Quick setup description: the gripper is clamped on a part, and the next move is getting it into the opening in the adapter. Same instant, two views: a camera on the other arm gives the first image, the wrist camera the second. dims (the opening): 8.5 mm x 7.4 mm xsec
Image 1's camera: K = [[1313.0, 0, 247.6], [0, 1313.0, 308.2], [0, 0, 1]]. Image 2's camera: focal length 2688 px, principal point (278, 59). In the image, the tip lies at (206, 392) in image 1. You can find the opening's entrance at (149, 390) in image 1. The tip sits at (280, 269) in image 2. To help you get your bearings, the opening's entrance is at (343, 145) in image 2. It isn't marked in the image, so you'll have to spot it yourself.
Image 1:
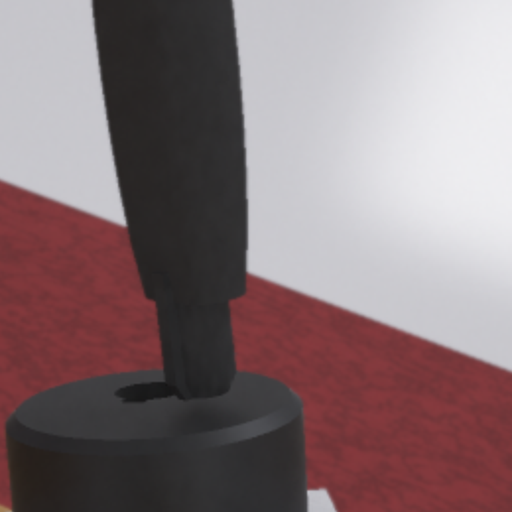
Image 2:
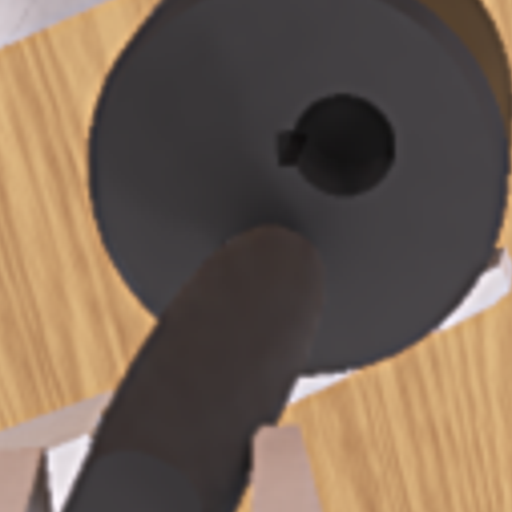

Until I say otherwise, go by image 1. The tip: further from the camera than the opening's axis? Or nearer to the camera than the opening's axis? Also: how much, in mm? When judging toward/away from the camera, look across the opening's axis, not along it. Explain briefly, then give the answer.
Image 1: tip at (206, 392), opening at (149, 390)
Image 2: tip at (280, 269), opening at (343, 145)
Let g be the gap along the axis, d the offset away from image 1's camera, and s the offset to the right in image 1
s ≈ 5.7 mm
In image 1 it looks -0.5 mm out along the axis: 0.97 g + 0.24 d - 0.01 s = -0.5
In image 2 it looks 9.6 mm out along the axis: 0.25 g - 0.69 d + 0.68 s = 9.6
Solving: g = 1.5 mm, d = -7.8 mm
Final answer: 7.8 mm nearer

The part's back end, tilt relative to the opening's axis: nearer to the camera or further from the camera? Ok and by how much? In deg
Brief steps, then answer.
If it were straight, the part would be seen about 76° from end-on
It's seen about 75° from end-on
Its back end leans 76 - 75 = 1° nearer to the camera, so its tip points further from the camera
Final answer: 1° nearer

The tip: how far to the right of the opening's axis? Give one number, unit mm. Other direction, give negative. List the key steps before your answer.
Tip at (206, 392), opening at (149, 390)
Gap along the axis ≈ 1.4 mm
Pushed straight in, it lands at (207, 405)
Its miss has a component of 56.1 px to the right
Scale that way ≈ 9.79 px/mm
Offset = 56.1 / 9.79 = 5.7 mm
Final answer: 5.7

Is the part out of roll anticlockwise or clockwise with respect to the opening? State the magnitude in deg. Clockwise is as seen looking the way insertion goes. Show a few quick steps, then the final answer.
Across its tip, its midline runs from (185, 399) to (226, 385)
Matched to the opening, that would run from (196, 400) to (215, 384)
So it's rolled about 29° clockwise
Final answer: 29° clockwise
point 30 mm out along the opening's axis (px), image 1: (129, 102)
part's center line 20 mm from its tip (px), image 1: (183, 192)
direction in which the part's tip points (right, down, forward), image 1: [0.10, 0.97, 0.20]
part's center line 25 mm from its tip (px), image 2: (223, 368)
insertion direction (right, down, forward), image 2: [0.10, -0.21, 0.97]
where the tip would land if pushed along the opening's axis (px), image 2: (282, 263)

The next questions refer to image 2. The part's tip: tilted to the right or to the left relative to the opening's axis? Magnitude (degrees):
3° right

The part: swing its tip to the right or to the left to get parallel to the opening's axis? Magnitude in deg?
3° left

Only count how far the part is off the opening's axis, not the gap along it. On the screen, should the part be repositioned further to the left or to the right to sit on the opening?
It should be repositioned further to the right.
